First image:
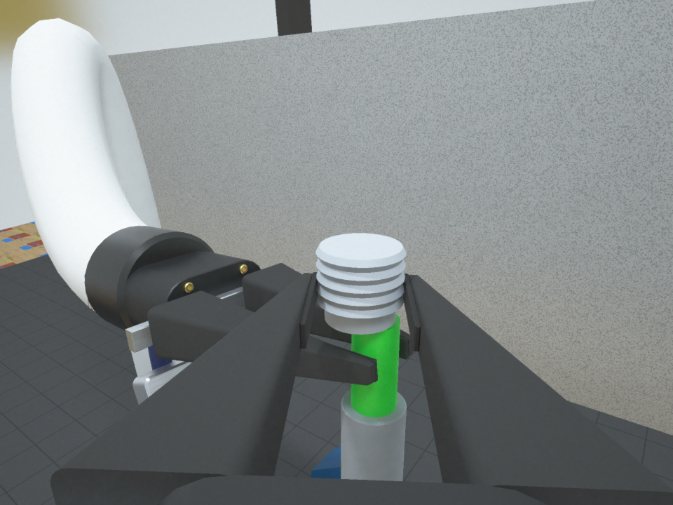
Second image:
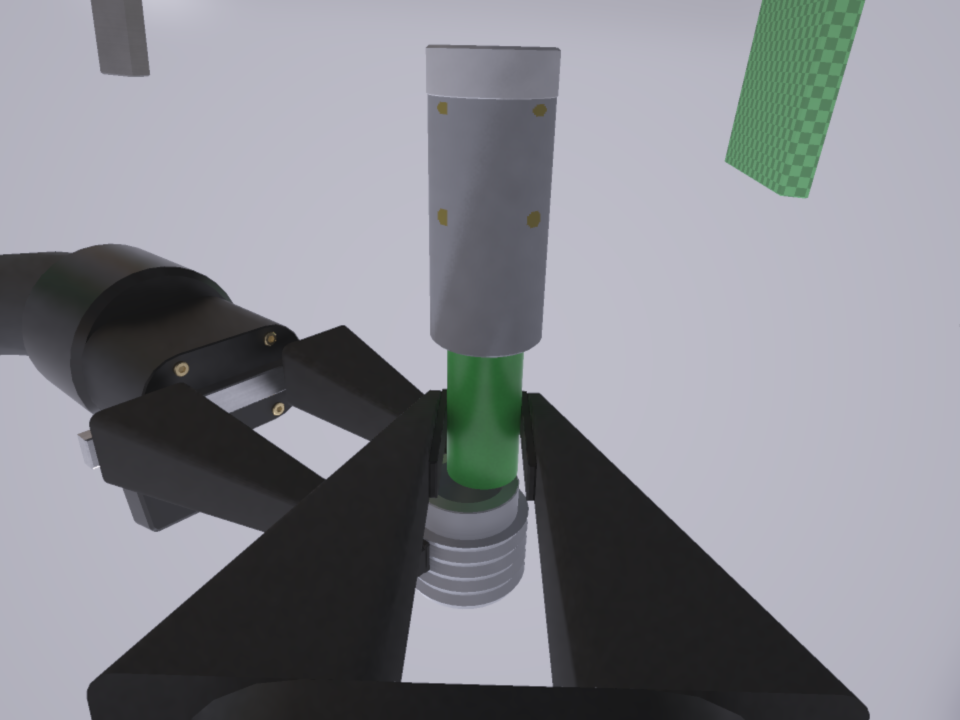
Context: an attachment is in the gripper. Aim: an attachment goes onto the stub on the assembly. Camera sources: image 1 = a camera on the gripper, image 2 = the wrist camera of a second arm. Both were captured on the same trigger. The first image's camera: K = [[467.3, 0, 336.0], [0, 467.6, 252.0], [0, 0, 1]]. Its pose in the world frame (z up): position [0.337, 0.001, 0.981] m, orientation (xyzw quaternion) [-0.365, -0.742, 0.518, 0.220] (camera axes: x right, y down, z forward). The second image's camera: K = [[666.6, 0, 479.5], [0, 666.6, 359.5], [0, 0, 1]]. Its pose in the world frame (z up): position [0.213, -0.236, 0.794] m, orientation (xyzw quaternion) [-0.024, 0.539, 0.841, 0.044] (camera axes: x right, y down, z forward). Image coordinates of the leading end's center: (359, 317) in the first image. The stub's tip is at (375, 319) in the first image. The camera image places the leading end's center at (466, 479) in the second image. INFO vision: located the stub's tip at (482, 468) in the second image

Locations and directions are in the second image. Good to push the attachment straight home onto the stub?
No. Move the attachment 4.0 mm right and 4.6 mm away from the camera. Then guide it straight on.
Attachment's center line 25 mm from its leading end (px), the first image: (360, 255)
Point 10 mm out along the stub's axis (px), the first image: (376, 294)
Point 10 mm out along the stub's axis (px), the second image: (481, 499)
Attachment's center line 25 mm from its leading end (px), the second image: (465, 556)
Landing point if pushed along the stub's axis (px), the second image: (466, 478)
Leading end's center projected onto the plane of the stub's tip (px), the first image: (359, 318)
